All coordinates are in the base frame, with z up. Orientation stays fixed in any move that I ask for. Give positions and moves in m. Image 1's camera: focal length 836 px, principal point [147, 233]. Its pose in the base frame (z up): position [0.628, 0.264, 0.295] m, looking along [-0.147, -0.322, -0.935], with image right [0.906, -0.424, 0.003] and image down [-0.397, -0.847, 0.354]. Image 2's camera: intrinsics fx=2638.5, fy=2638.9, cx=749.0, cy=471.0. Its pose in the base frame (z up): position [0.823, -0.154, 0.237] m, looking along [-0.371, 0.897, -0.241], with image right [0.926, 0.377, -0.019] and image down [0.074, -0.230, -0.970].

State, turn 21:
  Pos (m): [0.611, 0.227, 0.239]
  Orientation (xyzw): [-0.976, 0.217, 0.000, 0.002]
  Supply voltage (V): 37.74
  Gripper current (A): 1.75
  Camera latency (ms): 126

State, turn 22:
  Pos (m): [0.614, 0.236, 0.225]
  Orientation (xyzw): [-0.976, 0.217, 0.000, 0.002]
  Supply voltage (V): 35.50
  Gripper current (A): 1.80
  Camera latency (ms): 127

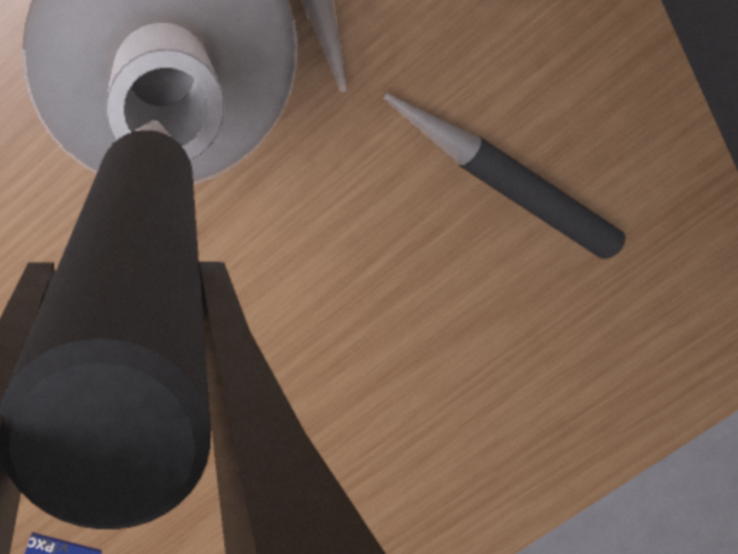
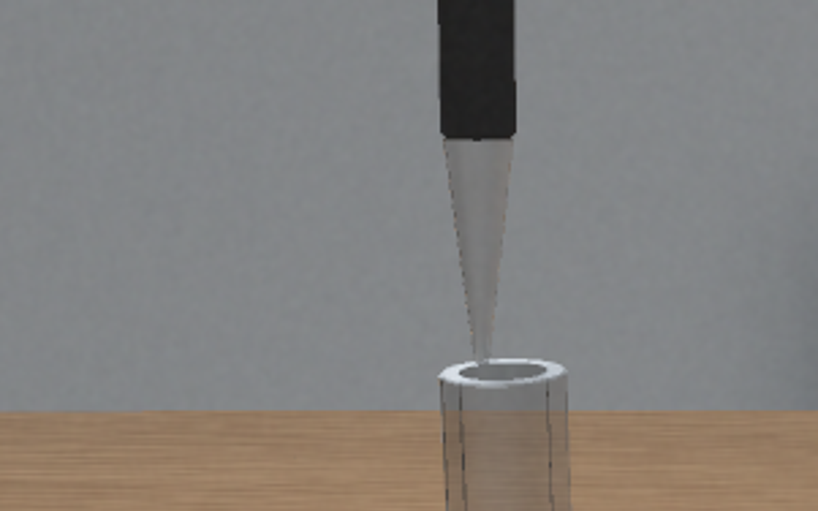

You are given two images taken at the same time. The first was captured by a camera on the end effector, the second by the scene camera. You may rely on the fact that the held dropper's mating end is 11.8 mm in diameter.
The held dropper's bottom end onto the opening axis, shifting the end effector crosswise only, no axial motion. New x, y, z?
[0.617, 0.238, 0.225]
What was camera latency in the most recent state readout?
127 ms
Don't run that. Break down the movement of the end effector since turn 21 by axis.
[0.003, 0.009, -0.014]
